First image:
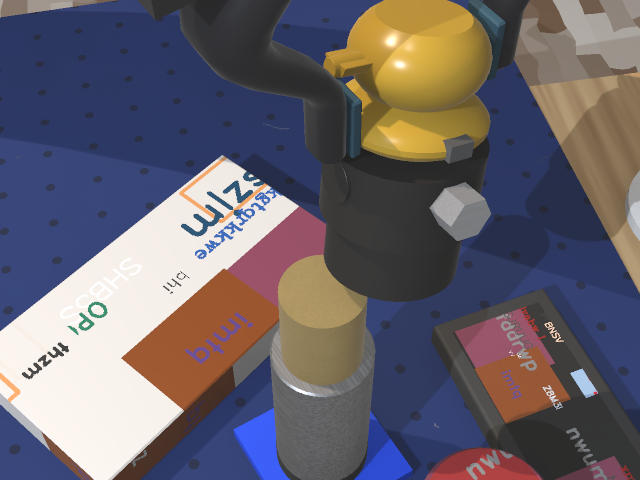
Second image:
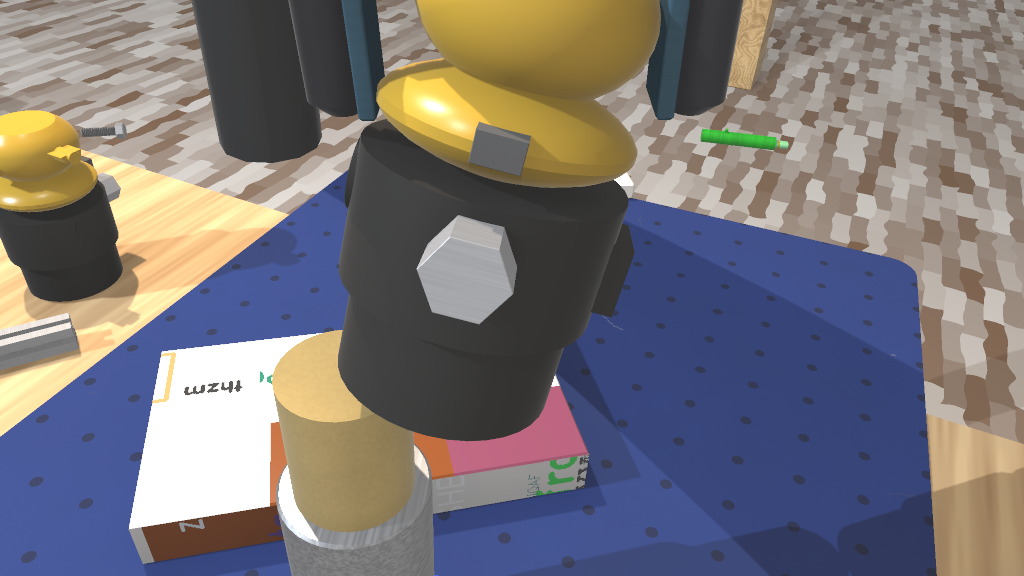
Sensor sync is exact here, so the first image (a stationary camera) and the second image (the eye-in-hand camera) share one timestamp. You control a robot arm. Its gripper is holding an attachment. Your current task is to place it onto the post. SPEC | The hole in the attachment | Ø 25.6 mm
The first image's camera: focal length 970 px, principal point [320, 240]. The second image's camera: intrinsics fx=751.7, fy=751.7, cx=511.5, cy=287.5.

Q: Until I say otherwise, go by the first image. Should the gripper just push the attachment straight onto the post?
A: Not yet. Tilt the attachment's top 3° left and 15° towards the camera, pivoting on its leading end. Move the attachment 17.1 mm left and 7.6 mm towards the camera. Then slide it straight on.
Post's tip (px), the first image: [322, 290]
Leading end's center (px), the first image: [389, 259]
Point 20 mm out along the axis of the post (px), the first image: [323, 243]
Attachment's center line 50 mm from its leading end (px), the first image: [413, 89]
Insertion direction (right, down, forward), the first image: [0.00, 0.62, 0.79]
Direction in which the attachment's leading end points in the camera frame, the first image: [-0.07, 0.80, 0.60]
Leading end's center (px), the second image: [444, 373]
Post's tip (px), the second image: [342, 372]
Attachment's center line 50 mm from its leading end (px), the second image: [520, 75]
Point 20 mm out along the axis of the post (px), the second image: [331, 279]
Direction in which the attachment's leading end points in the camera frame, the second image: [-0.25, 0.87, 0.42]
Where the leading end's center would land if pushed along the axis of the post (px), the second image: [444, 395]
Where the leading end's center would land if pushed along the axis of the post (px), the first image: [388, 270]

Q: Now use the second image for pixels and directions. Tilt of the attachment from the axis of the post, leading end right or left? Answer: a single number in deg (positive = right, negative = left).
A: -13

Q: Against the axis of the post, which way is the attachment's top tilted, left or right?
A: Right

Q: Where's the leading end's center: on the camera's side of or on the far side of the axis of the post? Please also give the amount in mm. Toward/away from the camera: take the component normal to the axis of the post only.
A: Camera's side, 7.9 mm

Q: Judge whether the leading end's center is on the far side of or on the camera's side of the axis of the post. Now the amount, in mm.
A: Camera's side, 7.9 mm
